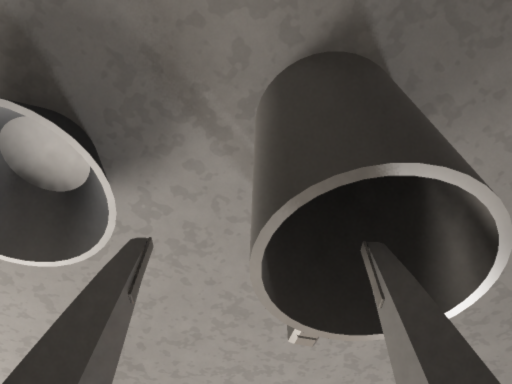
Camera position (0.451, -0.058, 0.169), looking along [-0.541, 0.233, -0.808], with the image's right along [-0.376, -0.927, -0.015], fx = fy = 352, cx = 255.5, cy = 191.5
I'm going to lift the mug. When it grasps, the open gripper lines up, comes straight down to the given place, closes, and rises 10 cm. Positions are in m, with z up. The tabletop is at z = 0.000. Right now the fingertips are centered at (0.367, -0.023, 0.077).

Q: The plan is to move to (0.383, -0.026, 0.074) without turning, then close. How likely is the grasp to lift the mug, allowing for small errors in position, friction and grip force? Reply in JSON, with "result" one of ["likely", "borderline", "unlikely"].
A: {"result": "likely"}

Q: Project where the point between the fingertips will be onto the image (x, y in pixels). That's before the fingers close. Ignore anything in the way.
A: (249, 205)

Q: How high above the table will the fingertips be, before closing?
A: 0.074 m

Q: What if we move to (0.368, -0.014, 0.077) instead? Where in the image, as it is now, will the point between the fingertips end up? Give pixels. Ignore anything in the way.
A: (233, 247)

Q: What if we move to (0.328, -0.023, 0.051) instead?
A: (288, 261)

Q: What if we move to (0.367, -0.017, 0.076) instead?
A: (242, 246)

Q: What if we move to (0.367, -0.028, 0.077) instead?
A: (271, 239)

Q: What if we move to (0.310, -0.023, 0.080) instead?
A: (304, 335)

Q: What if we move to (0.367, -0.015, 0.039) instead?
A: (243, 189)

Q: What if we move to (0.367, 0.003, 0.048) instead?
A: (204, 212)
